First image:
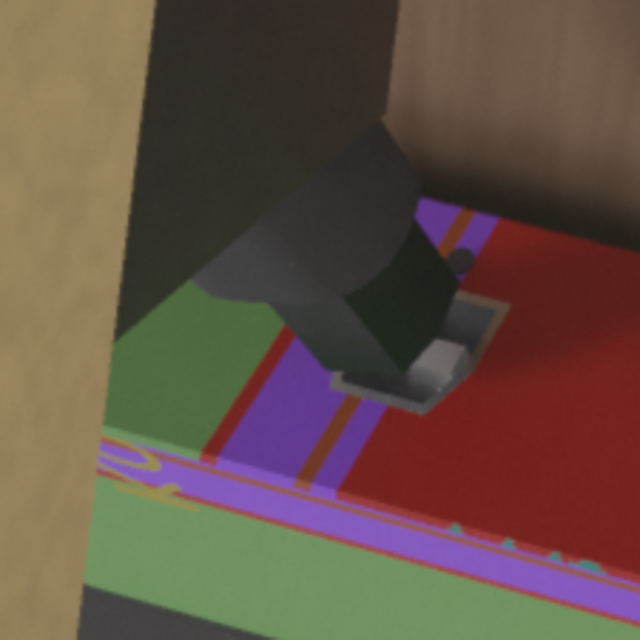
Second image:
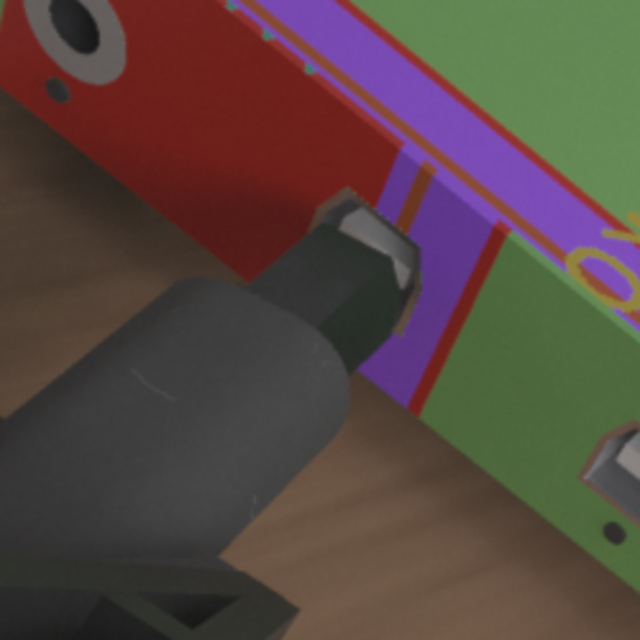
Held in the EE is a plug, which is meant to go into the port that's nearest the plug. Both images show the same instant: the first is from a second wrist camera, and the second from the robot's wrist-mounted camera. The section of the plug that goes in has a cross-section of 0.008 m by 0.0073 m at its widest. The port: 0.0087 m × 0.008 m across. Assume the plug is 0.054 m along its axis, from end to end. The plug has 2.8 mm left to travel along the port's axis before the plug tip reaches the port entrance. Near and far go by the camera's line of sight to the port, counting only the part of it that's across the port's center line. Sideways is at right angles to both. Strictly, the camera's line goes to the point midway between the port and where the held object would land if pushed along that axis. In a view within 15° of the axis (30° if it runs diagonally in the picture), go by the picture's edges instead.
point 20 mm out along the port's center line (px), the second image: (172,374)
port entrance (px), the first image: (412,343)
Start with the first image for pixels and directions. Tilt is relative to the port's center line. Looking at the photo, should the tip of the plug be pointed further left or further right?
It should be pointed further left.
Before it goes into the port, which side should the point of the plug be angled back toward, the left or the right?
It should be angled back toward the left.
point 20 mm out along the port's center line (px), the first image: (324,183)
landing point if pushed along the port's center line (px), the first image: (398,347)
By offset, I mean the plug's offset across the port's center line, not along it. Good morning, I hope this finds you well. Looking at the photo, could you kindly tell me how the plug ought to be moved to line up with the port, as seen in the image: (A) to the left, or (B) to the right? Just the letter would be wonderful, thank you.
B
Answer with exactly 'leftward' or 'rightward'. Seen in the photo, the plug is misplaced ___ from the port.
leftward
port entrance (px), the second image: (366,257)
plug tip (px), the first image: (387,327)
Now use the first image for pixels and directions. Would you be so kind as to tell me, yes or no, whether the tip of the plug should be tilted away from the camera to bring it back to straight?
Yes
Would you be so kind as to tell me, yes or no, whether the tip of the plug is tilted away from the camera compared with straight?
No
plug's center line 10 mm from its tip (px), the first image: (323,245)
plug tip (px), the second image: (352,274)
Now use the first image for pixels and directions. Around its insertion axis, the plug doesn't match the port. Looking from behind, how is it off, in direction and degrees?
Counter-clockwise by 8°
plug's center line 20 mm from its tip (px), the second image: (190,420)
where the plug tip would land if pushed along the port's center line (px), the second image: (376,259)
